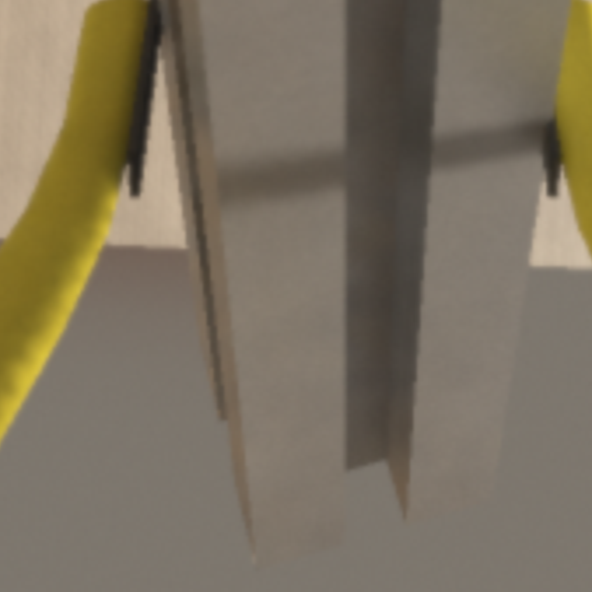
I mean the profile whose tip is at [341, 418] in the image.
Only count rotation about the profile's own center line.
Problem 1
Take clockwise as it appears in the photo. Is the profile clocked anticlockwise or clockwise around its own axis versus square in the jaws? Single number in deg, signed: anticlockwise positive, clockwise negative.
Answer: 16
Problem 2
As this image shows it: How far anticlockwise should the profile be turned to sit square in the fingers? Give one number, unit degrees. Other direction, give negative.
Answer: -16
